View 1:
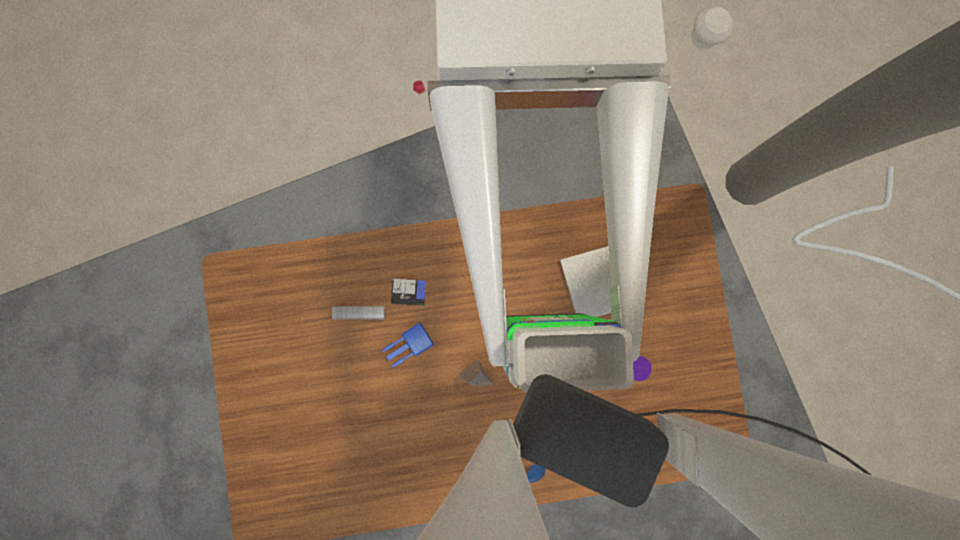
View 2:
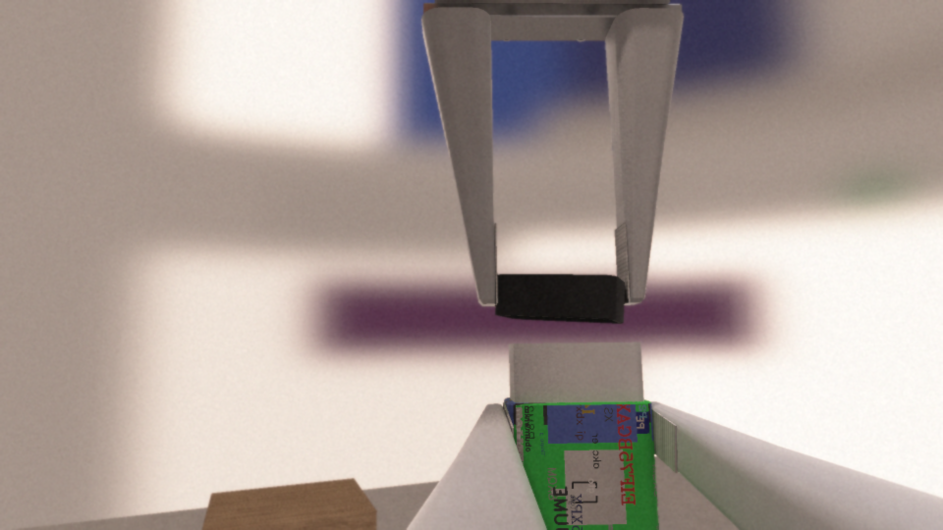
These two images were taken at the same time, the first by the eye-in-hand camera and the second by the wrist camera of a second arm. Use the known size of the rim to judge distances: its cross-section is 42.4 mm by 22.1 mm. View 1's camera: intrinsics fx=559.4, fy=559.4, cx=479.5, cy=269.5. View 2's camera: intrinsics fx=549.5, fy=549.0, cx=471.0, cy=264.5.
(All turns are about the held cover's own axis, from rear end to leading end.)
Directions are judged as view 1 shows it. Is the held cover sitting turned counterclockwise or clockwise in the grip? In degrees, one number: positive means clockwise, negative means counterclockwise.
26

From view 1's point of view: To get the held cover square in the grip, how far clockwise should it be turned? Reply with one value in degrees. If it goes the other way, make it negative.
-26

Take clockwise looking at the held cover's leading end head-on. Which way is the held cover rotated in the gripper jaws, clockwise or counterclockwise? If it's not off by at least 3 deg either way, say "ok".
counterclockwise
